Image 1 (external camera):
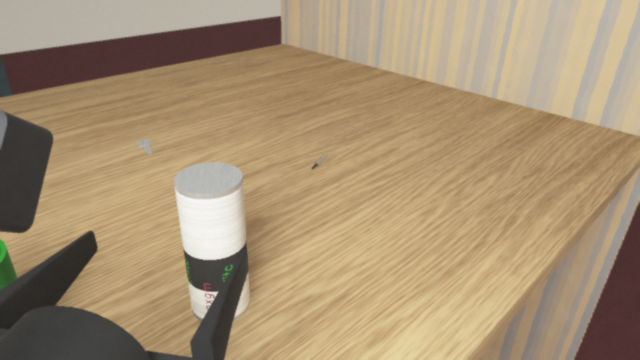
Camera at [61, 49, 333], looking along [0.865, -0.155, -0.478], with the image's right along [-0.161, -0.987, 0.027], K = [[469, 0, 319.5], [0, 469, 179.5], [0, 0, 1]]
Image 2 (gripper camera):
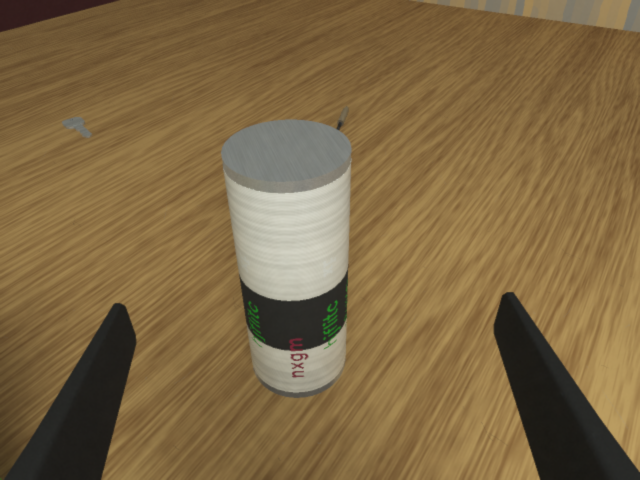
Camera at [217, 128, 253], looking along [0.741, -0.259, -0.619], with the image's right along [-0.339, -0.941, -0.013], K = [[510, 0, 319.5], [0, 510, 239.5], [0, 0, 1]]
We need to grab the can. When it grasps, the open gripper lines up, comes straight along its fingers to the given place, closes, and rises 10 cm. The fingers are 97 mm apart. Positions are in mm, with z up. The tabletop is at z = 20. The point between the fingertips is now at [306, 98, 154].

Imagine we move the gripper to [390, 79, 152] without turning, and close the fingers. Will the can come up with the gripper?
Yes.
